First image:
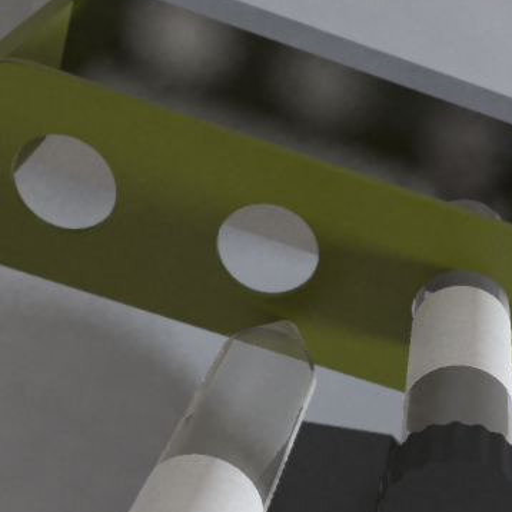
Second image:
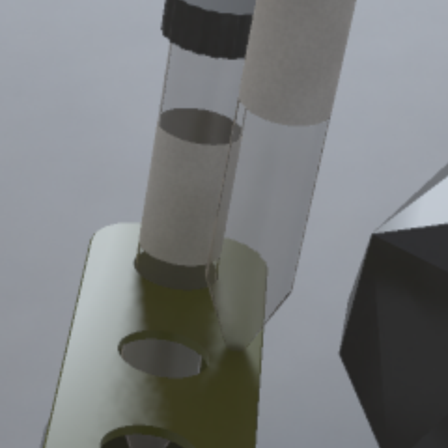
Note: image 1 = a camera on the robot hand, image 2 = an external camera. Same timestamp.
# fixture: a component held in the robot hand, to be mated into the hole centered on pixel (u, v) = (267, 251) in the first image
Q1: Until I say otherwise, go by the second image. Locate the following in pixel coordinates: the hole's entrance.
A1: (163, 353)
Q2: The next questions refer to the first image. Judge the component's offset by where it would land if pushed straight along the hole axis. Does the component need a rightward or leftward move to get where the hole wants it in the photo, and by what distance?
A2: Leftward, 7 mm
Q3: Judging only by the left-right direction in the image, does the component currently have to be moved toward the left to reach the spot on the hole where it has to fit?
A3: Yes
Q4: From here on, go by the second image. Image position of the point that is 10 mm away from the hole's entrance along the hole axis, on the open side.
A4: (171, 305)
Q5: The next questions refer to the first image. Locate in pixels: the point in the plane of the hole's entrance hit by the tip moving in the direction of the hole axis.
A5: (286, 329)
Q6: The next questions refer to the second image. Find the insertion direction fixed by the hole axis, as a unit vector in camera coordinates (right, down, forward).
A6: [-0.16, 0.83, 0.54]
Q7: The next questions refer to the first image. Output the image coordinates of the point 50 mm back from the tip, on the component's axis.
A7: (202, 506)
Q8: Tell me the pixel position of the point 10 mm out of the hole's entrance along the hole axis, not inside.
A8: (257, 279)
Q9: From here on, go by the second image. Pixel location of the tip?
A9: (235, 345)
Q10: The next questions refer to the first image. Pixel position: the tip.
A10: (286, 330)
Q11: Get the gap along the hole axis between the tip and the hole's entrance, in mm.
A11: 0 mm
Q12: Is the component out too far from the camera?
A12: Yes
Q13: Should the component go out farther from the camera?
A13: No
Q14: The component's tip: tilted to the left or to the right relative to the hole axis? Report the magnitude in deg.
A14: right, 5°
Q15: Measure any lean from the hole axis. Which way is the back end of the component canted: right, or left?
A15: It's canted left.
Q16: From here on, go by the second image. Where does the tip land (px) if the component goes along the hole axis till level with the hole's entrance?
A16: (235, 346)
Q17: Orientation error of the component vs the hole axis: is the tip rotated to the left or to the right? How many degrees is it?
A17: left, 1°
